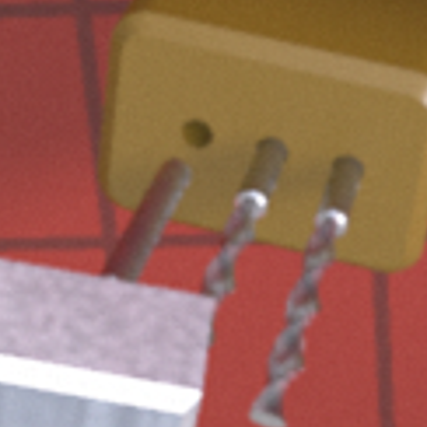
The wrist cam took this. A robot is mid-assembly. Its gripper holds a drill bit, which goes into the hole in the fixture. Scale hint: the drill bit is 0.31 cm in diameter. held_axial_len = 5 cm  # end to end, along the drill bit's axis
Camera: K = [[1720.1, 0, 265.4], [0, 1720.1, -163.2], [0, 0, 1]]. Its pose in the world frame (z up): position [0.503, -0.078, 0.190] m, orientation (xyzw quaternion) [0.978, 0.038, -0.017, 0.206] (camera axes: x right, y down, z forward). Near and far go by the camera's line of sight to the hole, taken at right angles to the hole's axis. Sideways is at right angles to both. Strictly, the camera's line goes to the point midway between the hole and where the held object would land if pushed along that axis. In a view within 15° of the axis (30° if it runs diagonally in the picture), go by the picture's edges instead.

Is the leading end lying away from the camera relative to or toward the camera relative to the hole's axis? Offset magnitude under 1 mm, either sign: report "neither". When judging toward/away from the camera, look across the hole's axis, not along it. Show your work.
Leading end at [175, 171], hole at [196, 133]
Gap along the axis ≈ 12.2 mm
Pushed straight in, it lands at [207, 105]
Its miss has a component of 30.6 px toward the camera
Scale that way ≈ 8.2 px/mm
Offset = 30.6 / 8.2 = 3.7 mm
=> Toward
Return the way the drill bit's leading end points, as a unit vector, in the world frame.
[0.16, -0.11, -0.98]
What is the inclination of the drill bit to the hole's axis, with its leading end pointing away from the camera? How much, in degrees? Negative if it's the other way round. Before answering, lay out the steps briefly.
If it were straight, the drill bit would be seen about 37° from end-on
It's seen about 31° from end-on
Its rear end leans 37 - 31 = 6° toward the camera, so its leading end points away from the camera
=> 6
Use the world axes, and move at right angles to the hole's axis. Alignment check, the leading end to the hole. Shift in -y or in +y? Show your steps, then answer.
Move right ≈ 0.3 mm, along [0.93, -0.32, 0.16]
Move away from the camera ≈ 3.7 mm, along [-0.32, -0.95, -0.05]
y: 0.3 × -0.32 + 3.7 × -0.95 = -3.6 mm
=> -y
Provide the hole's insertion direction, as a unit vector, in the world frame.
[0.17, -0.01, -0.99]
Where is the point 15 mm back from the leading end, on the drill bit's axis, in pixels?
[132, 251]
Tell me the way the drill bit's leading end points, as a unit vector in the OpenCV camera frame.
[0.20, -0.28, 0.94]
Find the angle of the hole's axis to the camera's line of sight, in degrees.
35°
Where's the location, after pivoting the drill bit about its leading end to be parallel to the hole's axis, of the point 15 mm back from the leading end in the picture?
[130, 265]
